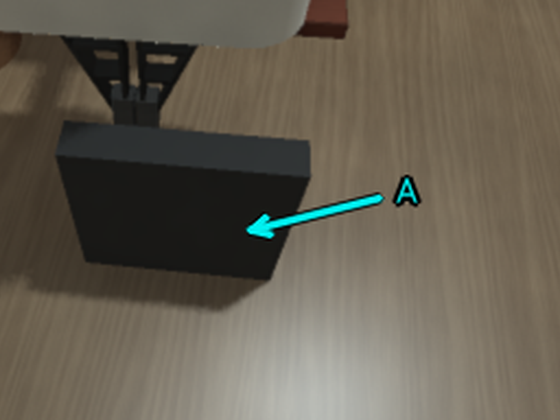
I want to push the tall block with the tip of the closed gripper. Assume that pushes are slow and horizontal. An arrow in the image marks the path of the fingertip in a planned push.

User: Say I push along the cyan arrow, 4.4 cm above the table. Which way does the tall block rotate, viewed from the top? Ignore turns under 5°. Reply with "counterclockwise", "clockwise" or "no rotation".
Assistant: clockwise
